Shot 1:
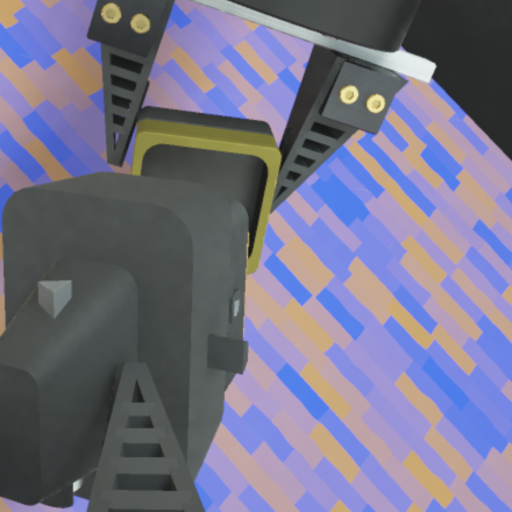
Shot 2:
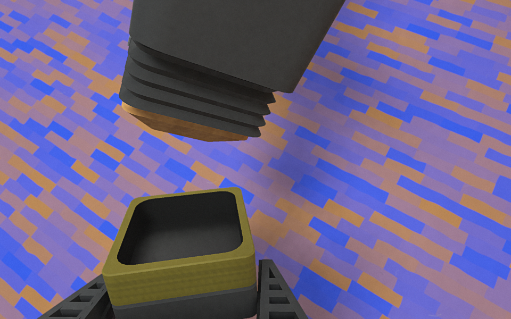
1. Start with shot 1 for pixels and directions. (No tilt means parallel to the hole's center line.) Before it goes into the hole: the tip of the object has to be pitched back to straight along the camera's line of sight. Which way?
Toward the lens
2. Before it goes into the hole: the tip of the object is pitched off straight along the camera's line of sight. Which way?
Away from the lens
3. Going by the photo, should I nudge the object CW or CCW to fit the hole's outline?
Nudge it 8° CW.
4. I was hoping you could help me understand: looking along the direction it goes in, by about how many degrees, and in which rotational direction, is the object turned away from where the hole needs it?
8° counterclockwise
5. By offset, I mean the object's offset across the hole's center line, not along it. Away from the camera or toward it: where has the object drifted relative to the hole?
Toward it
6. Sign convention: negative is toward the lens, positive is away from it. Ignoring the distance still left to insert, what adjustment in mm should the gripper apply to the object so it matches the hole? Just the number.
0.6
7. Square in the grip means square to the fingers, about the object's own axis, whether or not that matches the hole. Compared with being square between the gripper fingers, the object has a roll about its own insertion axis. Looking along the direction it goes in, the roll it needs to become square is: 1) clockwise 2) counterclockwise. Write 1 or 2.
2
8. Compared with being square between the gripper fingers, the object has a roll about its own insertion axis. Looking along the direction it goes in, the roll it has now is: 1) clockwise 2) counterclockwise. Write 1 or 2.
1
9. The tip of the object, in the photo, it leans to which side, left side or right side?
right
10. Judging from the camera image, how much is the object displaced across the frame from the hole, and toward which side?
3.0 mm toward the left
